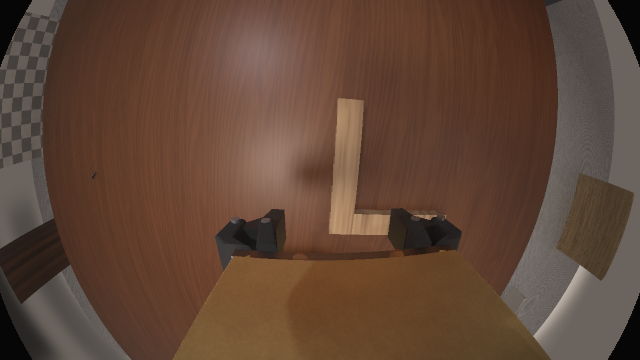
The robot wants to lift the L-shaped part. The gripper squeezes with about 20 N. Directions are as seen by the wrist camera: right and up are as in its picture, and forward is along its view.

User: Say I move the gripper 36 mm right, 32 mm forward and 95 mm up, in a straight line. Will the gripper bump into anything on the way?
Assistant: No.

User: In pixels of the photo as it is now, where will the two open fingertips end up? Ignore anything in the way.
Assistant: (341, 88) and (414, 93)

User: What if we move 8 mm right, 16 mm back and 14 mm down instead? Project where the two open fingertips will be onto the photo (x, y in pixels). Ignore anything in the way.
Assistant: (296, 258) and (411, 254)

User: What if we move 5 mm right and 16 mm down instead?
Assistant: (294, 250) and (395, 248)
